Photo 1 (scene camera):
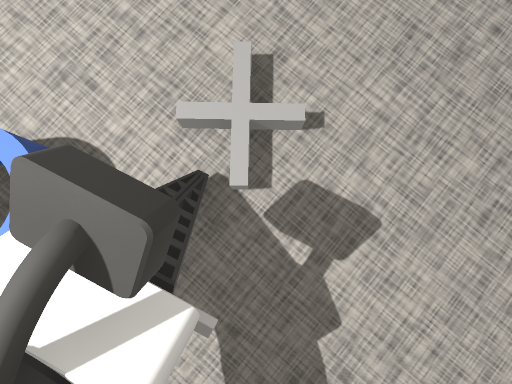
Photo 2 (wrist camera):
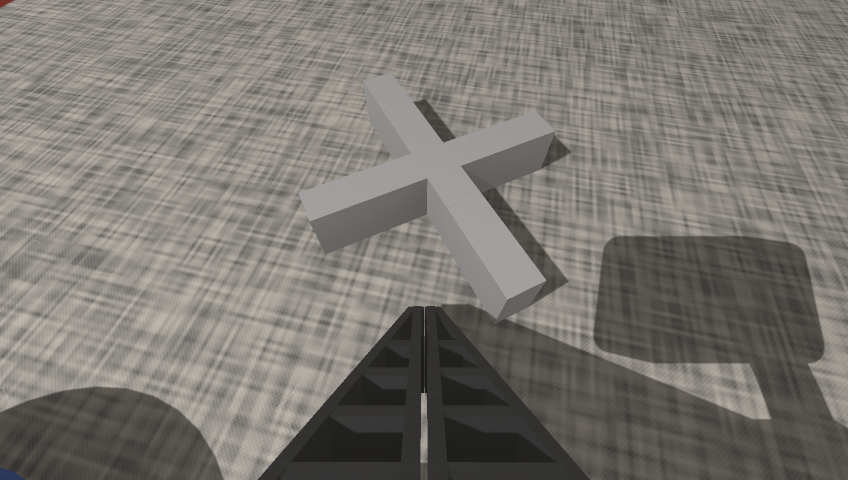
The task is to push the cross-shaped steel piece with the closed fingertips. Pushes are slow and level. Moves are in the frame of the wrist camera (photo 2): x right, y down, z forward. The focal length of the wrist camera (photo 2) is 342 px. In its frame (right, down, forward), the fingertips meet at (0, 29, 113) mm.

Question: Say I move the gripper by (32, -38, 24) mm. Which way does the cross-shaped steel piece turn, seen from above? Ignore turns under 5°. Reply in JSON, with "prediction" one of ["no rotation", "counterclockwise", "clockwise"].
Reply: {"prediction": "counterclockwise"}

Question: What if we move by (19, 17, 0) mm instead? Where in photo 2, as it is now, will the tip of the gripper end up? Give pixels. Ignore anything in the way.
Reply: (481, 381)
